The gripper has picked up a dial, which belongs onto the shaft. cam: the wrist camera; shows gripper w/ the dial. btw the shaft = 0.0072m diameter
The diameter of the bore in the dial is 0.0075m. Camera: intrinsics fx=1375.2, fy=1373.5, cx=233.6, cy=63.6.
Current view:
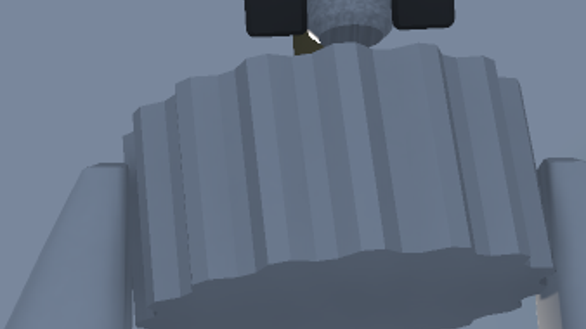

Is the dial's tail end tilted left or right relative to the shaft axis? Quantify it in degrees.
4° right

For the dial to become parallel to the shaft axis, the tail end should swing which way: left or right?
left

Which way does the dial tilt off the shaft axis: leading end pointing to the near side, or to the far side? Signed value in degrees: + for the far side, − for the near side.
0

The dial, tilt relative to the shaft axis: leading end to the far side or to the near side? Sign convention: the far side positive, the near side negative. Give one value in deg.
0

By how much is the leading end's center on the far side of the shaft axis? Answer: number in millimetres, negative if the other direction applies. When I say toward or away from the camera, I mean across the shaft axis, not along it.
+1.9

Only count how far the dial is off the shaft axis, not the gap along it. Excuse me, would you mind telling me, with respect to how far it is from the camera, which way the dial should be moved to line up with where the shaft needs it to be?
Nearer the camera

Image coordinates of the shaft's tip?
(350, 37)

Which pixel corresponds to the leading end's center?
(321, 124)

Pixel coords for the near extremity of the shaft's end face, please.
(350, 24)

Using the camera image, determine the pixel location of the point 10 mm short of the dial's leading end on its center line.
(336, 238)

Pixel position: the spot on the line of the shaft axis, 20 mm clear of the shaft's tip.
(365, 267)

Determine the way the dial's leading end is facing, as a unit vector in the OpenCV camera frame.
[-0.10, -0.91, 0.39]

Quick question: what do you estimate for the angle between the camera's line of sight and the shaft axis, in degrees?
67

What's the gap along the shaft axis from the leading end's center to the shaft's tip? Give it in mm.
7.0 mm

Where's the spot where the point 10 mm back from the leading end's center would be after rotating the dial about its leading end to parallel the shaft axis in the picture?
(327, 238)

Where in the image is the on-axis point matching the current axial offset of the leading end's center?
(355, 114)

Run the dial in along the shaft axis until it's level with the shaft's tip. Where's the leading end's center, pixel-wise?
(317, 48)
